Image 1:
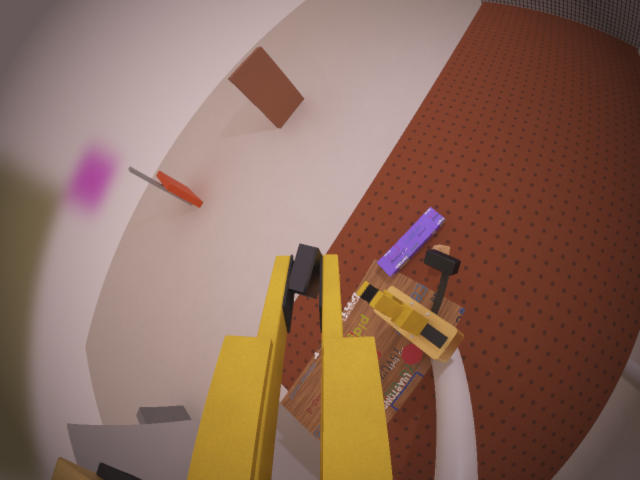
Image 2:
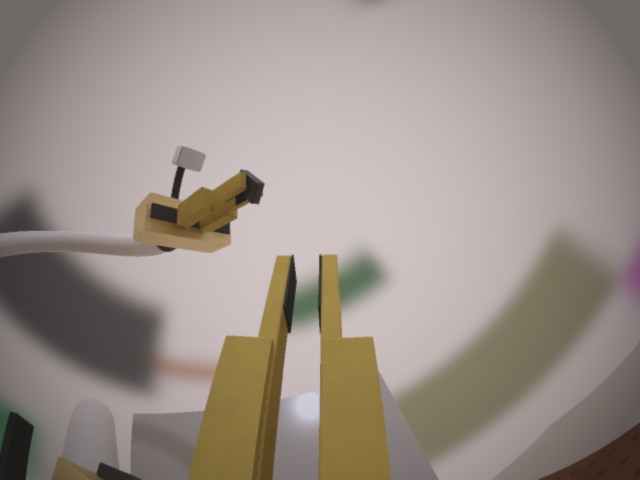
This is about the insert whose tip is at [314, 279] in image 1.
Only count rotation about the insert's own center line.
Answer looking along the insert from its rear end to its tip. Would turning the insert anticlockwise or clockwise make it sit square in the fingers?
anticlockwise
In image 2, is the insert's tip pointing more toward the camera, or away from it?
toward
